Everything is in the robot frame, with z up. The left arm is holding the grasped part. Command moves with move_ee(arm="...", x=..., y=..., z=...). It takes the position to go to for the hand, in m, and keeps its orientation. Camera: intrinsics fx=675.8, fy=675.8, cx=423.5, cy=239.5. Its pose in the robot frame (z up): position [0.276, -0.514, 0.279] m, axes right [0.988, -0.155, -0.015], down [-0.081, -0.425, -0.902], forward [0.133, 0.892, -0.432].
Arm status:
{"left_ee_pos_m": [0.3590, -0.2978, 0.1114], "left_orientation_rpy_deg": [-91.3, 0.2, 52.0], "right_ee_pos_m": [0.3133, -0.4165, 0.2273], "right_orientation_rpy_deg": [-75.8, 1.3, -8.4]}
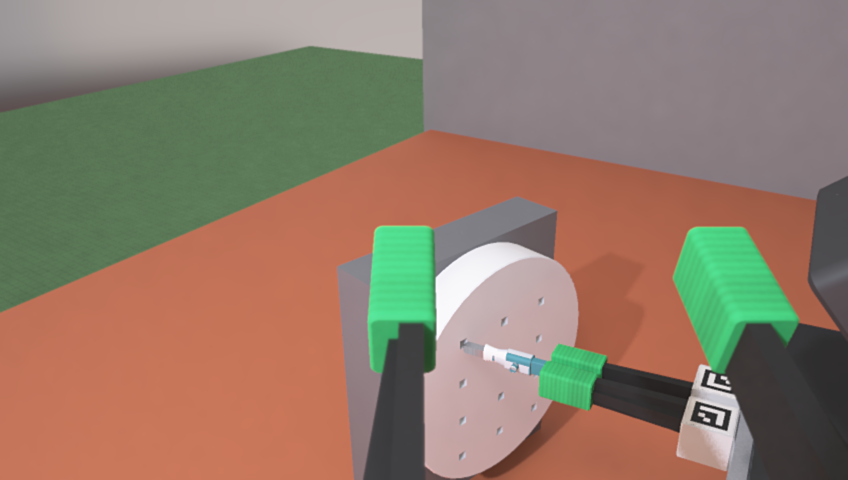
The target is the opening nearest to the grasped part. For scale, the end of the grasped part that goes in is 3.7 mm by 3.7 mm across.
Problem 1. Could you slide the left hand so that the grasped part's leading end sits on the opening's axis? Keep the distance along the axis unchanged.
move_ee(arm="left", x=0.3590, y=-0.2978, z=0.1126)
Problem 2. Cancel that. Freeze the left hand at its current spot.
move_ee(arm="left", x=0.3590, y=-0.2978, z=0.1114)
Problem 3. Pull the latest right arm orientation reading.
[-75.8, 1.3, -8.4]
